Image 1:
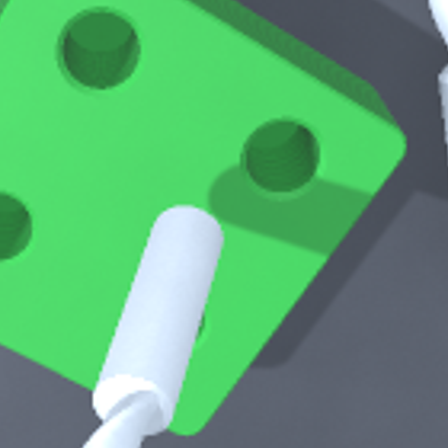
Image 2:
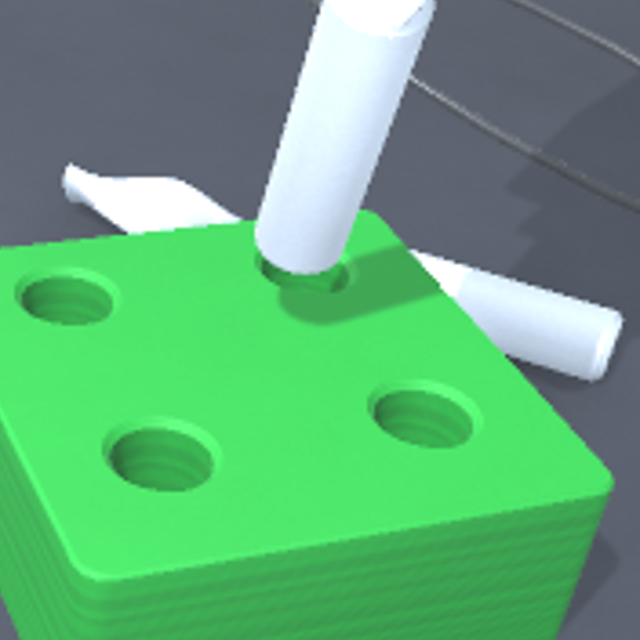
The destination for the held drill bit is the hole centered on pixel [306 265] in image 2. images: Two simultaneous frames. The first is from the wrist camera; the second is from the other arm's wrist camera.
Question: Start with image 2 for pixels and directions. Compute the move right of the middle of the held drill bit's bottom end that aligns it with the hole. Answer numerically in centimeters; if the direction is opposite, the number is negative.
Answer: 0.18
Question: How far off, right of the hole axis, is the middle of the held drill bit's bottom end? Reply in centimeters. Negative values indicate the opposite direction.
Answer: -0.18
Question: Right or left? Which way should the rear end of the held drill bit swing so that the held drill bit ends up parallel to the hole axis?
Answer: left
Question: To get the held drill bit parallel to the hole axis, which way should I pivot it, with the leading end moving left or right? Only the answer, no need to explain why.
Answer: right
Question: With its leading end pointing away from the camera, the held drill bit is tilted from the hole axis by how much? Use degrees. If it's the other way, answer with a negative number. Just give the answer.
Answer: 20
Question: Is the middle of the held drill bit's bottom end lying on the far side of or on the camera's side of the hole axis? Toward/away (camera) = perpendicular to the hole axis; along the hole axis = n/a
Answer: camera's side
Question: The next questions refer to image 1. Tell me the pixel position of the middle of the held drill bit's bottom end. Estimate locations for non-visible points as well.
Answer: [189, 231]
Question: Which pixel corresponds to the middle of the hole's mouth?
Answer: [283, 159]
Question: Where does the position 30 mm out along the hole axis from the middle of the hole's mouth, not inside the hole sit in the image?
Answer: [308, 224]
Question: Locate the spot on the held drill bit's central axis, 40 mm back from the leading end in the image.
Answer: [138, 390]
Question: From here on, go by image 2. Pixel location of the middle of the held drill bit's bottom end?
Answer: [297, 243]
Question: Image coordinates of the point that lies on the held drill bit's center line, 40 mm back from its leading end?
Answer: [372, 21]
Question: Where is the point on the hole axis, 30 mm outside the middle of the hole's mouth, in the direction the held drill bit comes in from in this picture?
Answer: [342, 78]
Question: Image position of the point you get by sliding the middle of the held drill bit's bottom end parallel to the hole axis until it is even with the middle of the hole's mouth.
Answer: [281, 331]
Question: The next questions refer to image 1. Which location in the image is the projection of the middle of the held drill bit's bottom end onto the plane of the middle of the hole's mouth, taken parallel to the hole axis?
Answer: [184, 200]
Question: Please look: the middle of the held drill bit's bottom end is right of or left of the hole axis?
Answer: left
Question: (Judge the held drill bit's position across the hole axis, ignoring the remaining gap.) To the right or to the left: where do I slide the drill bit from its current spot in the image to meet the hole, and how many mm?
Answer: To the right, 18.9 mm
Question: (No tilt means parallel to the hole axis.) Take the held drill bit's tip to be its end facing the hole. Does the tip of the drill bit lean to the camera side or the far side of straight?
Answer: It leans to the camera side, by 10°.
